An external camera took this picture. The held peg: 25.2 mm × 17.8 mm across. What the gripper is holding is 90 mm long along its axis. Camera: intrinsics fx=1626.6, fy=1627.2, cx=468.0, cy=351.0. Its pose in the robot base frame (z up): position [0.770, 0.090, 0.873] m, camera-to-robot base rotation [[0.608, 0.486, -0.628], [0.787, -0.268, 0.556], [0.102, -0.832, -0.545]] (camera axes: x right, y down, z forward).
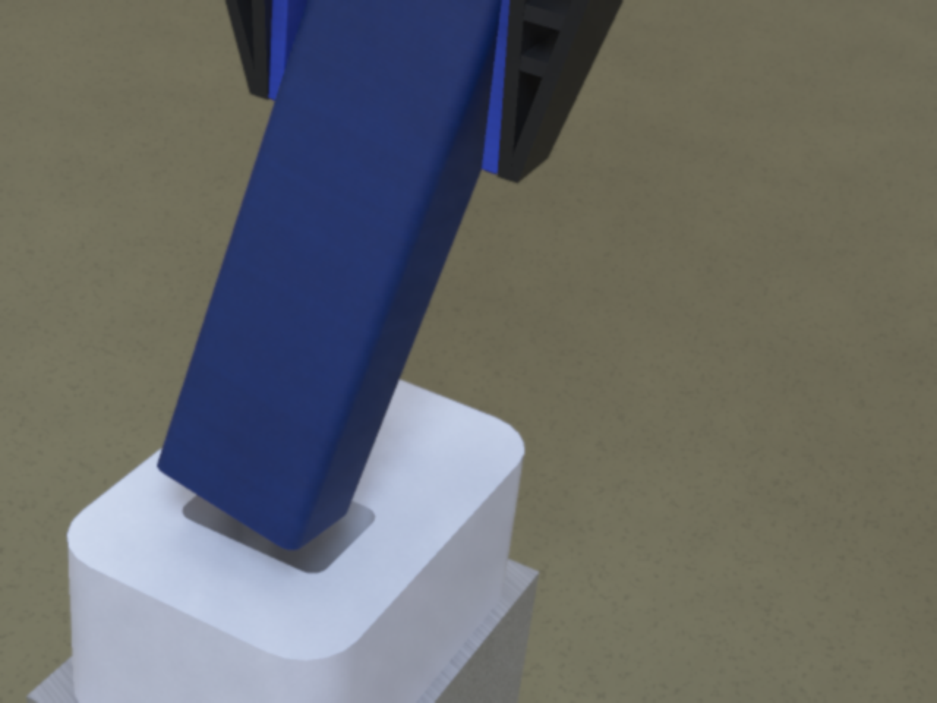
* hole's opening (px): x=279, y=513
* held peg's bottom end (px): x=253, y=488
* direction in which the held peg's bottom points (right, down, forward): [-0.34, 0.84, 0.43]
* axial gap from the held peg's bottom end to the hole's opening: 1.05 cm
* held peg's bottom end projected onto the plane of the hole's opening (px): x=251, y=543
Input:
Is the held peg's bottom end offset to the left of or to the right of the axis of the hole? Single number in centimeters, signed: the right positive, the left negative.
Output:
-0.40
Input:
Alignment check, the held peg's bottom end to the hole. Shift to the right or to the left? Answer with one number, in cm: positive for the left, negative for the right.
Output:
-0.40
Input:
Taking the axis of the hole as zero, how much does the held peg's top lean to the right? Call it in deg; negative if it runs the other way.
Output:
+15
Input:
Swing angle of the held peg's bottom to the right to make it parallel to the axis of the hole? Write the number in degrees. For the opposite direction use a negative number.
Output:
+15
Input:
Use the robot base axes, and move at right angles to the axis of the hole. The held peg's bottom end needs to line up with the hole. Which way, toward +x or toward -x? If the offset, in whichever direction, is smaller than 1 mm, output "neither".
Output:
-x
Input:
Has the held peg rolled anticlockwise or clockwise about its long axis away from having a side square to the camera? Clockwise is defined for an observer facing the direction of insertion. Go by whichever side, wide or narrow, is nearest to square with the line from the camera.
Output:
clockwise
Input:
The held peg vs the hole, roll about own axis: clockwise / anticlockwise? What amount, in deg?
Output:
0 degrees
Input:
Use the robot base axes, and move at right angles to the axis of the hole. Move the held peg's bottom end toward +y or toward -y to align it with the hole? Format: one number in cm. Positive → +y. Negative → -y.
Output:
+0.73
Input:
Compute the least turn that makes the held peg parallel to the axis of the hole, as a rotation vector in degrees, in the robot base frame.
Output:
[15, -4, 0]
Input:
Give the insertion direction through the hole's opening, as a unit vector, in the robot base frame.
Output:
[0.00, 0.00, -1.00]
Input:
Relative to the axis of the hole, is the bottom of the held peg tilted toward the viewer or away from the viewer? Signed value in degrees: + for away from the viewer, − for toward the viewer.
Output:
-5
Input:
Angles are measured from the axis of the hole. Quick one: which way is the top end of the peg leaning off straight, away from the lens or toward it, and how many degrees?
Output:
Away from the lens, 5°
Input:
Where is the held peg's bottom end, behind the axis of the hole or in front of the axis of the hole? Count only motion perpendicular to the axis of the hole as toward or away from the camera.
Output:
in front
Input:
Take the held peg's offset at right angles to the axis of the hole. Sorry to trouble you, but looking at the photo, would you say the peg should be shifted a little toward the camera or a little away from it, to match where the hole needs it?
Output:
away
